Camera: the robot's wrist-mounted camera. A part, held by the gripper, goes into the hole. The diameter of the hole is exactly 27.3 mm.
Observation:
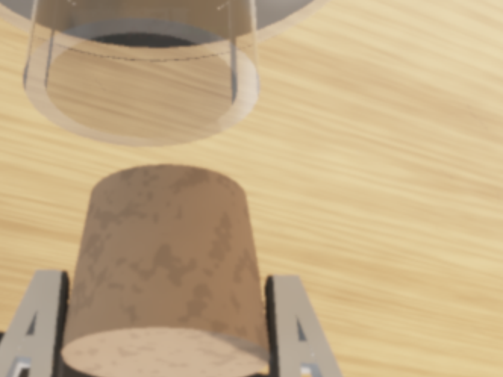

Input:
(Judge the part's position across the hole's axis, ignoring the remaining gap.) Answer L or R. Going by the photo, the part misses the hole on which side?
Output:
R
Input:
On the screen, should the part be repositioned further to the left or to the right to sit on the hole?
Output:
It should be repositioned further to the left.
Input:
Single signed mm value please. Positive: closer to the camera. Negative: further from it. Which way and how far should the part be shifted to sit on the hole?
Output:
18.2
